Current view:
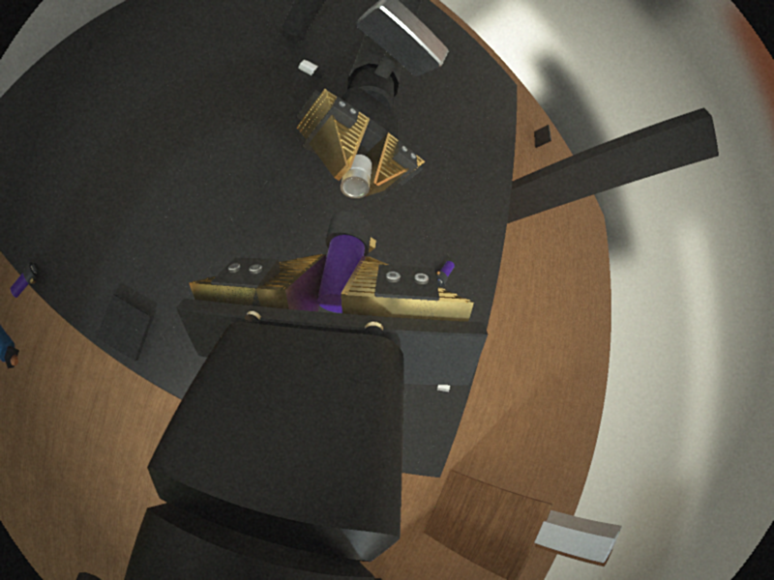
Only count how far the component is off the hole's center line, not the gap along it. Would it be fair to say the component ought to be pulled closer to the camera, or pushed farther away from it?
pushed

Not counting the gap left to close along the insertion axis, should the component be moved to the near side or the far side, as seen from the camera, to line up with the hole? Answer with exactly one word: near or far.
far

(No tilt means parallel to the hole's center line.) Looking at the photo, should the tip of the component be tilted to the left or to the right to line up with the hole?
To the left.

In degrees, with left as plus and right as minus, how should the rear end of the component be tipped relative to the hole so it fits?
-3°

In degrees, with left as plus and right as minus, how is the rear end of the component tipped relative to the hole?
+3°

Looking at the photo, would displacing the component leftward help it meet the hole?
Yes

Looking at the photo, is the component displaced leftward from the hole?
No

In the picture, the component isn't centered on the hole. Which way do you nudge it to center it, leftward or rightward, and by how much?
Leftward, 1.2 mm
